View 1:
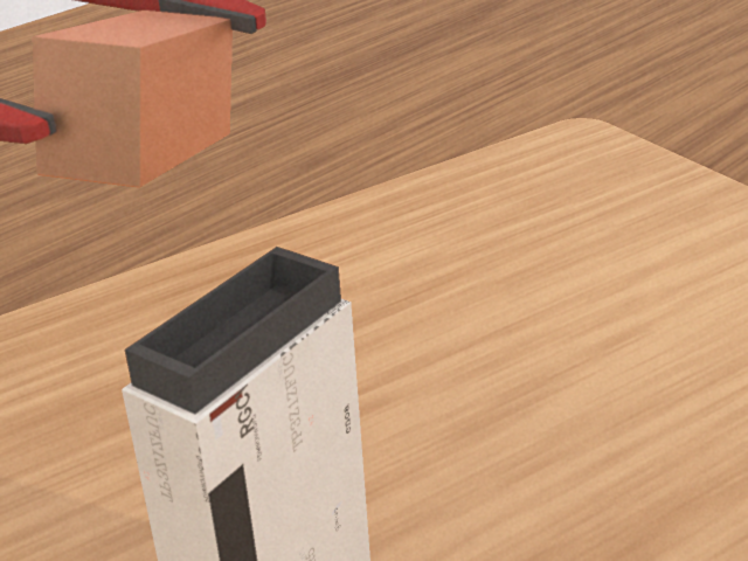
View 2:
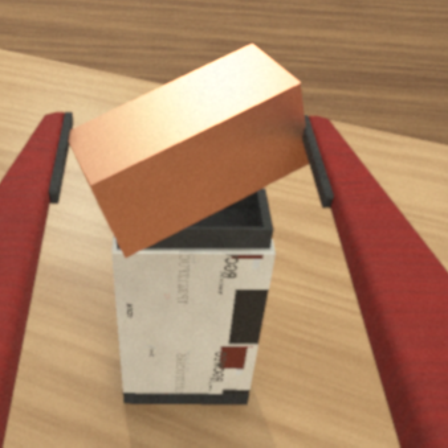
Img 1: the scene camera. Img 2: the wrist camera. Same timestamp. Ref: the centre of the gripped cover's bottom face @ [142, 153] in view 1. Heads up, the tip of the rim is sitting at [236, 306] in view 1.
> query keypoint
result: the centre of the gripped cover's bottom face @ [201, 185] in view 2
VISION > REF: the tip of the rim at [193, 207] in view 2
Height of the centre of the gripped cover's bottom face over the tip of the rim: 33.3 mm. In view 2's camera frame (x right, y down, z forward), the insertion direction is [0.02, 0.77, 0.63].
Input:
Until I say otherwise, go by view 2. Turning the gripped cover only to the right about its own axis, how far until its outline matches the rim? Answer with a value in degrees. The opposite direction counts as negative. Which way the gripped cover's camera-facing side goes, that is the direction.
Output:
-24
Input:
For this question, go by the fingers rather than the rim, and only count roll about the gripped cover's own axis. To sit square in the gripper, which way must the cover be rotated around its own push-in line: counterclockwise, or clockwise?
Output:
It must be rotated clockwise, by 24 degrees.
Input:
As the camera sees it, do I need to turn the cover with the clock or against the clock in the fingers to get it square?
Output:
with
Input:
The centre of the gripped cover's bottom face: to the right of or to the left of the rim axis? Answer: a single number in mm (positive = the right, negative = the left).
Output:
2.1
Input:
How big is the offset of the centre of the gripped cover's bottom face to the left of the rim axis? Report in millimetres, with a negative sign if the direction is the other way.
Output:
-2.1
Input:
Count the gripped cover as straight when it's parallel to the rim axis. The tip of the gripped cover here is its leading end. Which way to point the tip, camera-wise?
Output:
Toward the camera.
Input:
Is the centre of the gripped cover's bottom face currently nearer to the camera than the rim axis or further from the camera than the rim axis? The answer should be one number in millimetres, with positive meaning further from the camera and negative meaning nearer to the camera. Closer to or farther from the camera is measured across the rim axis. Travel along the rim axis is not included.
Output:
-22.9
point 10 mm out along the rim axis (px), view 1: [231, 268]
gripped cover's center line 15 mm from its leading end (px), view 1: [142, 86]
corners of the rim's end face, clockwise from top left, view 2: [118, 187], [265, 188], [273, 229], [115, 229]
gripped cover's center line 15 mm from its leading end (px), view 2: [189, 146]
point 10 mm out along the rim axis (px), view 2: [194, 187]
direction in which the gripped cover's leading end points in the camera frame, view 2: [0.26, 0.73, 0.63]
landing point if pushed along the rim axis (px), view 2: [196, 261]
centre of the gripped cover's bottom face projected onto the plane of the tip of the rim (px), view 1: [164, 279]
